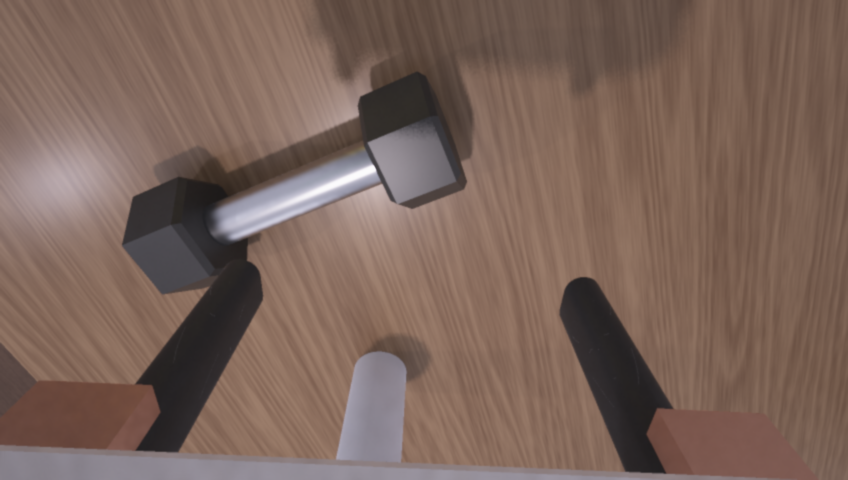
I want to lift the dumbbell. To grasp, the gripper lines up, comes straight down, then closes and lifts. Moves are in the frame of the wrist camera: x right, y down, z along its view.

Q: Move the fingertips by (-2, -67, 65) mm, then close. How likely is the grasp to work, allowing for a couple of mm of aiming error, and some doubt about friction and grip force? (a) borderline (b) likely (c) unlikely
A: c

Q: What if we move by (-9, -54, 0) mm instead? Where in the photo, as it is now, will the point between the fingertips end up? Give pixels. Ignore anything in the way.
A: (383, 117)

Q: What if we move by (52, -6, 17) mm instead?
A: (563, 268)

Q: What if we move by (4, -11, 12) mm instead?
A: (426, 254)

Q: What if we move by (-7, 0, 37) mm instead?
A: (398, 280)

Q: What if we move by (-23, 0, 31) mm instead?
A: (353, 281)

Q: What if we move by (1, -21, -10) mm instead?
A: (416, 222)

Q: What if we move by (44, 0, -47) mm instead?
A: (617, 316)

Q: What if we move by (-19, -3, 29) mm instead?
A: (365, 273)
